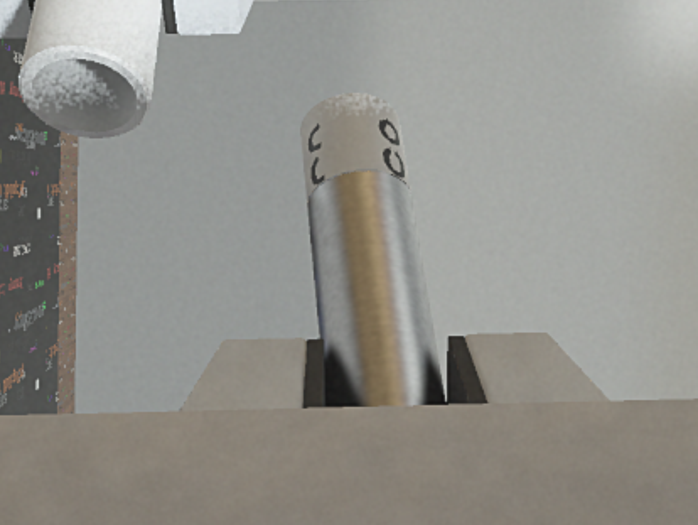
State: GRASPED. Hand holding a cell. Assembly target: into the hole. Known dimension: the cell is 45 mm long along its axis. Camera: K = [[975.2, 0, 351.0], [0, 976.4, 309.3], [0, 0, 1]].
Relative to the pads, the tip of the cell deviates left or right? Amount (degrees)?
left, 4 degrees
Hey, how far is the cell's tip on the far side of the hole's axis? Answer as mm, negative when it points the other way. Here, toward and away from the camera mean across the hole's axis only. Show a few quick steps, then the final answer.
Tip at (349, 126), hole at (85, 96)
Gap along the axis ≈ 6.1 mm
Pushed straight in, it lands at (348, 84)
Its miss has a component of 38.2 px closer to the camera
Scale that way ≈ 6.57 px/mm
Offset = 38.2 / 6.57 = 5.8 mm
Answer: -5.8
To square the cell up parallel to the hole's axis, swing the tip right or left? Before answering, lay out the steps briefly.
Tip at (349, 126)
30 mm back along its center line: (382, 376)
If it were straight, that would be at (357, 377)
The difference has a component of 23.6 px right
At about 11.03 px/mm, that's 23.6 / 11.03 = 2.1 mm
Its rear end leans asin(2.1 / 30) = 4° that way, so its tip points left
Answer: right
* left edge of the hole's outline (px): (32, 91)
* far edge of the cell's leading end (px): (342, 157)
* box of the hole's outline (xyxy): [32, 58, 137, 131]
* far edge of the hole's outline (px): (88, 131)
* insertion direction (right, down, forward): [-0.03, -0.85, 0.53]
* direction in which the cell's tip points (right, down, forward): [-0.10, -0.84, 0.53]
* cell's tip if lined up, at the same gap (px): (78, 138)
